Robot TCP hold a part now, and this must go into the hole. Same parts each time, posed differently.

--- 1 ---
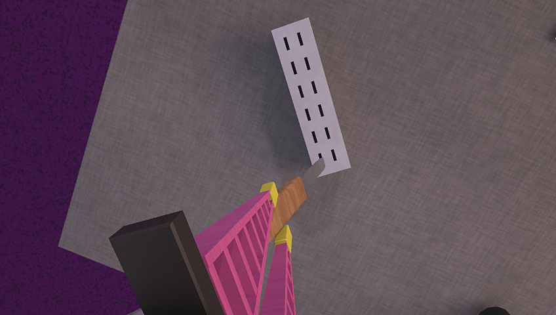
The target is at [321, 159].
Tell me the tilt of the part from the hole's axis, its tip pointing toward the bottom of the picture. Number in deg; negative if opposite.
-5
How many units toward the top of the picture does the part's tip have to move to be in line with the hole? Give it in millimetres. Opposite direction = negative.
-2.7

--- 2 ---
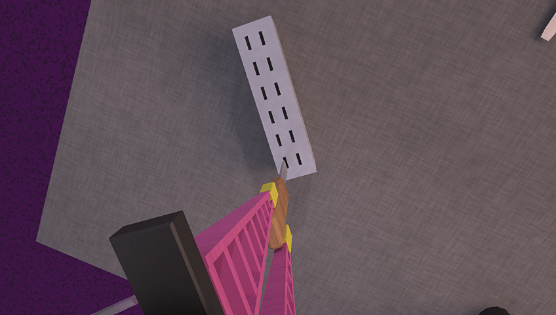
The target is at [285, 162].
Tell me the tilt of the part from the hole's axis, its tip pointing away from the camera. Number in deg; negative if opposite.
0
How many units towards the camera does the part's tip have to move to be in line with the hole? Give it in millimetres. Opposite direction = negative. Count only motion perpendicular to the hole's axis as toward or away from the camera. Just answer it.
0.0

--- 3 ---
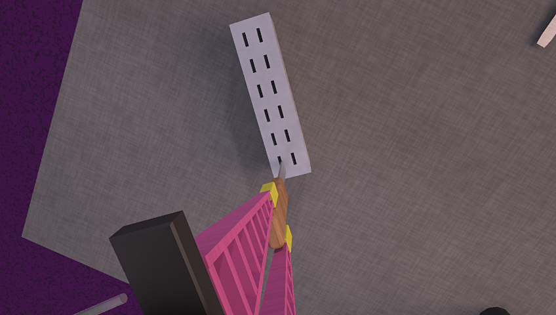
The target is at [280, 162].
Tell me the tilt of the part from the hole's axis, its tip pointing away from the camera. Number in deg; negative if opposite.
0
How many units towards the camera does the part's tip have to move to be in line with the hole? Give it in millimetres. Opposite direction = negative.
1.3

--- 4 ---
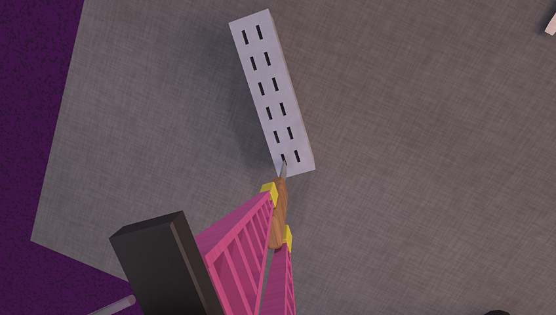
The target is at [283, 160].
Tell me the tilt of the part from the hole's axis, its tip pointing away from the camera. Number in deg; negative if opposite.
0
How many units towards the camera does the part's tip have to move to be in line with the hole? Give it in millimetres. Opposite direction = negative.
3.8

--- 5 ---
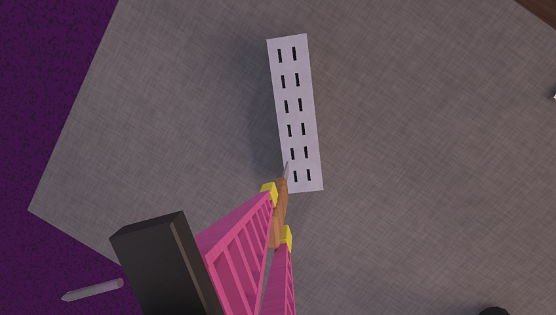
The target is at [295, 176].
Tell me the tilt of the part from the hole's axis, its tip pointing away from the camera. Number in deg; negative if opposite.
0
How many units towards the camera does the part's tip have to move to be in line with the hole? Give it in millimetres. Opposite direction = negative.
-13.5

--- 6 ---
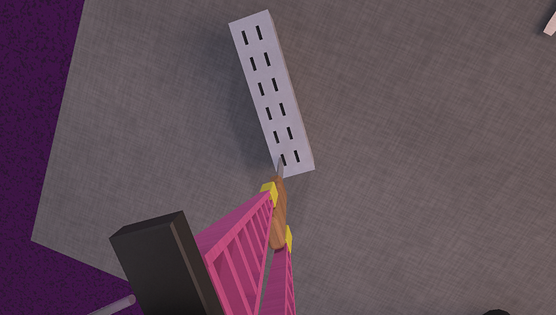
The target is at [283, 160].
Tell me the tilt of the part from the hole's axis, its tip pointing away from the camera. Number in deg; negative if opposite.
-1
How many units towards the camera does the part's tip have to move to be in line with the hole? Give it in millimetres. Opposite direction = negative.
1.3

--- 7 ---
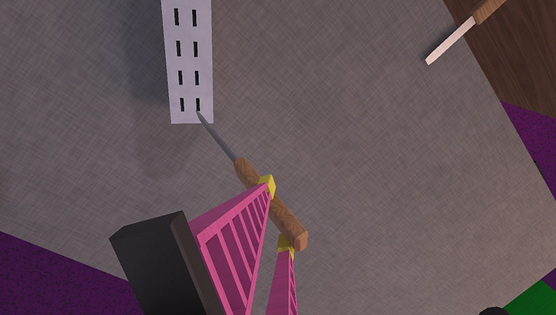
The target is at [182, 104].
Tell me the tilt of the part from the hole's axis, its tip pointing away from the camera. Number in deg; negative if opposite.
-14
